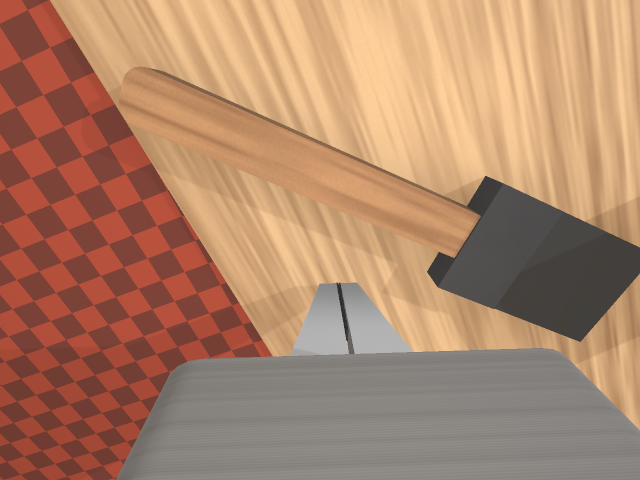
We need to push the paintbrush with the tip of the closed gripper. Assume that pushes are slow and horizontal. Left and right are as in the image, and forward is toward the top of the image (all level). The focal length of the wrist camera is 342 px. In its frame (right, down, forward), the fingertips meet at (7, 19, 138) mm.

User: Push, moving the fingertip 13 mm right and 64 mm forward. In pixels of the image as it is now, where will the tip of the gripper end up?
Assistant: (381, 119)

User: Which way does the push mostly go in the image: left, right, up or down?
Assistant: up

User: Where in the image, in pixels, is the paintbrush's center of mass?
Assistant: (446, 225)

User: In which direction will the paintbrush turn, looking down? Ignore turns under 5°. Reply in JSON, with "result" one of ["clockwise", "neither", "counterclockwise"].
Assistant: {"result": "clockwise"}
